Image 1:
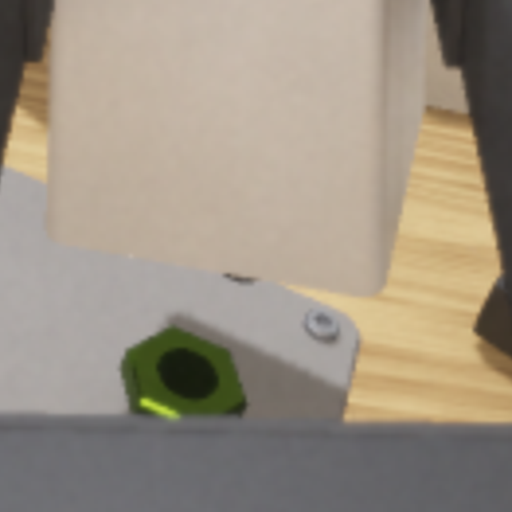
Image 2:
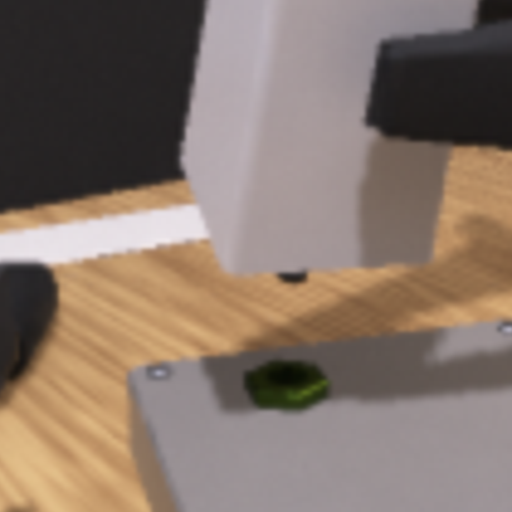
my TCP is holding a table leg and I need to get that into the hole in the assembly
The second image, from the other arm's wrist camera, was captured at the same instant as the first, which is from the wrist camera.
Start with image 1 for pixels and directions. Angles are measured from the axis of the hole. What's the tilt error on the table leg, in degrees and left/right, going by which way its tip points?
16.6° right
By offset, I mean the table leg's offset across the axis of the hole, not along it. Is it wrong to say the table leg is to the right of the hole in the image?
No
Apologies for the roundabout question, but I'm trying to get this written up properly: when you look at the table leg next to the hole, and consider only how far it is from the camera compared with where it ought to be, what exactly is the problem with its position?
It's too close to the camera
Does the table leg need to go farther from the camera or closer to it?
Farther from the camera, by 1.0 mm.
